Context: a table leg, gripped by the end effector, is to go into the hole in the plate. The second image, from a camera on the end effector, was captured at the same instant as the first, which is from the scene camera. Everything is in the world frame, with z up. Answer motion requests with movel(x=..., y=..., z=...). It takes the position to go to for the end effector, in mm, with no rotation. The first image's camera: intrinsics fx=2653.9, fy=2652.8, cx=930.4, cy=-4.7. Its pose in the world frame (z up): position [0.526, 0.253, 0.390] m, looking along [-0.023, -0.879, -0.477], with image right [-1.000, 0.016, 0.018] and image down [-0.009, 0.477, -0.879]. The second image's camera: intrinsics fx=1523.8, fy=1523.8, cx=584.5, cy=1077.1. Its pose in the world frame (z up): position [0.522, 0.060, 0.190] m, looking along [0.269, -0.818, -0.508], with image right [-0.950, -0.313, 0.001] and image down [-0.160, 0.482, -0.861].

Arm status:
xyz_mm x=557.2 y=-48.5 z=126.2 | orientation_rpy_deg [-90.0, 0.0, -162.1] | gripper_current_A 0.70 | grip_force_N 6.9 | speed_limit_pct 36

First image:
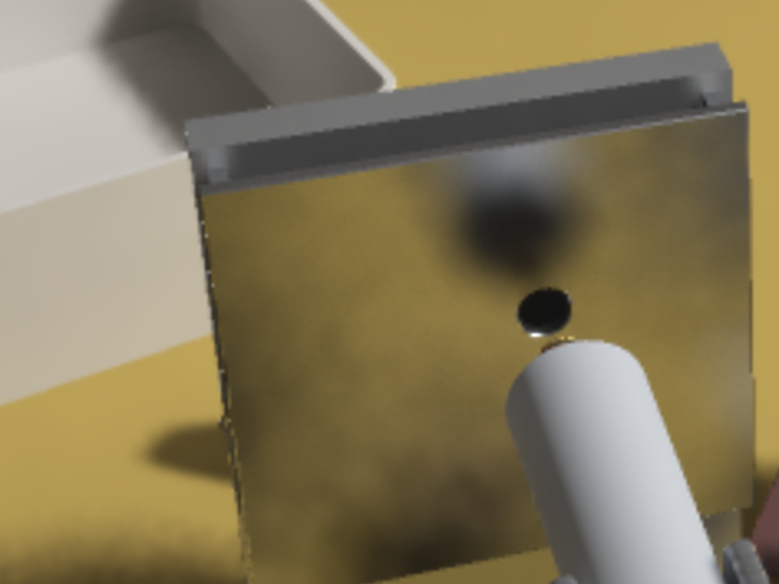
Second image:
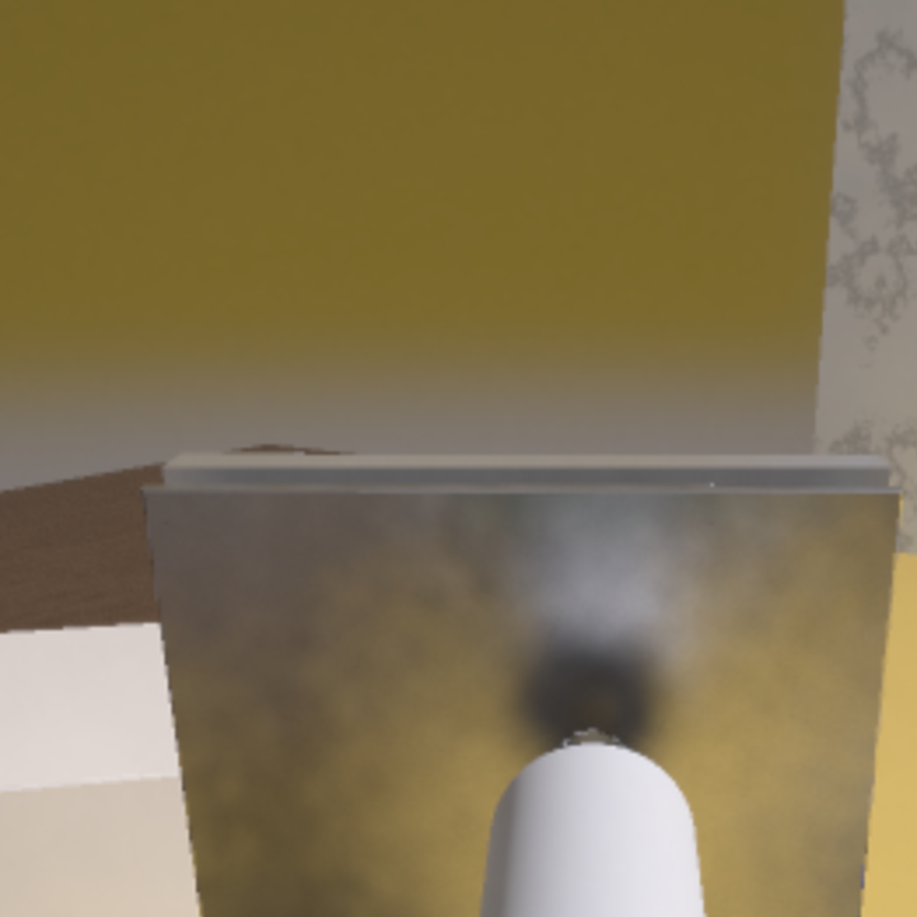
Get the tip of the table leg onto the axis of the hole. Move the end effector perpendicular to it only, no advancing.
movel(x=557.2, y=-48.5, z=126.2)

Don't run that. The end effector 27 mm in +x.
movel(x=584.2, y=-48.5, z=126.2)
